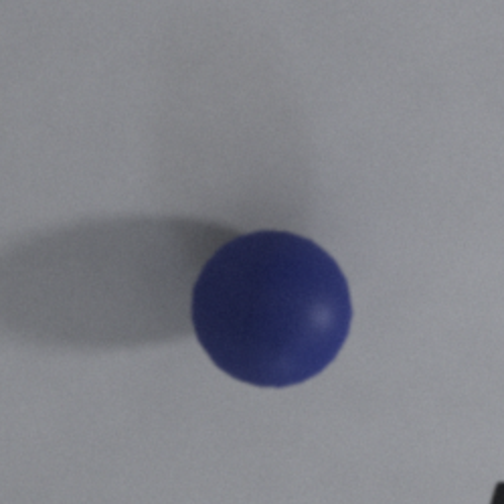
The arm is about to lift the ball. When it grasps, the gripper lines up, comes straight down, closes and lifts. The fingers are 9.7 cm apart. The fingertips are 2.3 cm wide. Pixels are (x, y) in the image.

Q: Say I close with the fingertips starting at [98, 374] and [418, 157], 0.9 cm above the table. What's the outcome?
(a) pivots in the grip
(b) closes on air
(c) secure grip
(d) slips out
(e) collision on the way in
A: c
